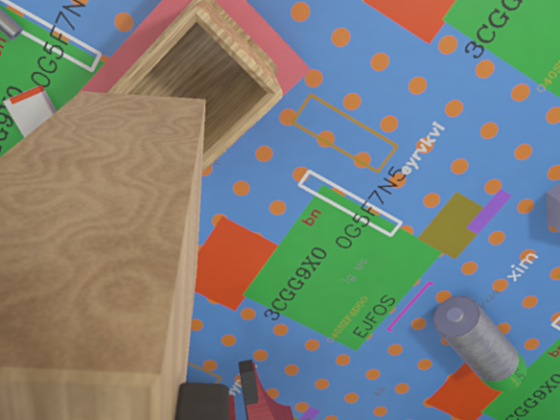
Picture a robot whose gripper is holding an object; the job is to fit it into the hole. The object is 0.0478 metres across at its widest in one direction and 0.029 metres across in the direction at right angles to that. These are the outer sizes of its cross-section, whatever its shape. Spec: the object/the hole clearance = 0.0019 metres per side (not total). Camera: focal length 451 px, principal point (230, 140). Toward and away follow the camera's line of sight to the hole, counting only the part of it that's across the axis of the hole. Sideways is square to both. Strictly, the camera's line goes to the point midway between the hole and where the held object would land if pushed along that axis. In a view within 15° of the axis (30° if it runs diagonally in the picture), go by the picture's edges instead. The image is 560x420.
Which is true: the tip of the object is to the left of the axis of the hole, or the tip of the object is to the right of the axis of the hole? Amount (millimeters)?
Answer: Left, 1.2 mm
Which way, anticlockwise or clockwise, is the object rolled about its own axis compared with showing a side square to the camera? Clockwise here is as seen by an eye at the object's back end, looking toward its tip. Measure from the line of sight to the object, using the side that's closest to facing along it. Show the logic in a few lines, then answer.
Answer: Across its tip, its midline runs from (88, 182) to (198, 189)
Square to the camera, that would run from (91, 166) to (195, 204)
So it's rolled about 19° anticlockwise
=> Anticlockwise
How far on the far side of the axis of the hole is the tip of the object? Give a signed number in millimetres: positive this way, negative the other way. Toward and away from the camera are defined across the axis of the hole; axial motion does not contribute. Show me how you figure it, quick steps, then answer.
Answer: Tip at (144, 185), hole at (178, 113)
Gap along the axis ≈ 41.1 mm
Pushed straight in, it lands at (166, 133)
Its miss has a component of 23.1 px further from the camera
Scale that way ≈ 2.8 px/mm
Offset = 23.1 / 2.8 = 8.3 mm
=> 8.3
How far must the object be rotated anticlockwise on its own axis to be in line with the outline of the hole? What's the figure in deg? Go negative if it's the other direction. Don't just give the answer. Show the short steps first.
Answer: Across its tip, its midline runs from (88, 182) to (198, 189)
Matched to the hole, that would run from (101, 150) to (184, 219)
So it's rolled about 41° anticlockwise
=> -41
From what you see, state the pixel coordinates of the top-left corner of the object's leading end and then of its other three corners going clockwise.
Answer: (85, 93), (203, 100), (194, 265), (92, 260)
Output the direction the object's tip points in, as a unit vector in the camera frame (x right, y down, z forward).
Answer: [-0.01, -0.35, 0.94]
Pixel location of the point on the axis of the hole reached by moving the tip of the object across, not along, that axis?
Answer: (160, 160)
